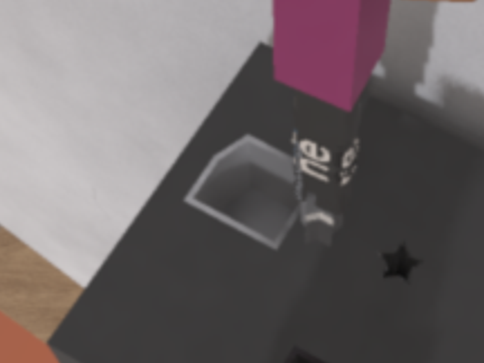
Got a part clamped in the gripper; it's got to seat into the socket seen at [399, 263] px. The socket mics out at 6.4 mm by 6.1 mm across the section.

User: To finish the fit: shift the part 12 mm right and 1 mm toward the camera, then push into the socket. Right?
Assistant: No. Twist the part 3° clockwise, as seen from its tail end. Then make that move, and push it straight in.
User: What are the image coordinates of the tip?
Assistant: [320, 230]
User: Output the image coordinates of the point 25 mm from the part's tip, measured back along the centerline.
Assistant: [325, 141]
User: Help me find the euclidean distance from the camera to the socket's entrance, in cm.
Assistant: 16.3 cm
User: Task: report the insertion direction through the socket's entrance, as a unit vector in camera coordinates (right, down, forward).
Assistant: [-0.03, 0.43, 0.90]
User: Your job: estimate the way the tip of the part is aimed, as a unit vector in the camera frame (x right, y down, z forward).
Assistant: [-0.03, 0.45, 0.89]
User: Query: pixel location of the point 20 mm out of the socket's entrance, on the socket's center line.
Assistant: [412, 205]
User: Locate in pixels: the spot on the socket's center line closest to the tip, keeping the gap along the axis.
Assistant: [403, 245]
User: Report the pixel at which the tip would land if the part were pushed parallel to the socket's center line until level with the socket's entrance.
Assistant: [319, 248]
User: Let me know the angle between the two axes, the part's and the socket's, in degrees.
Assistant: 2
